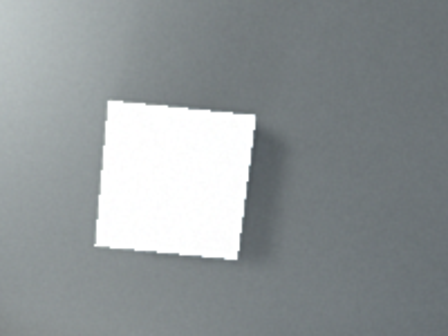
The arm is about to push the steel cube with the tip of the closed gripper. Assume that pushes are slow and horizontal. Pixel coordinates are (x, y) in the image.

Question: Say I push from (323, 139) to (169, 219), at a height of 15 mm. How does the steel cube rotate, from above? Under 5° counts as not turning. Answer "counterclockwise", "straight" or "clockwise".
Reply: clockwise
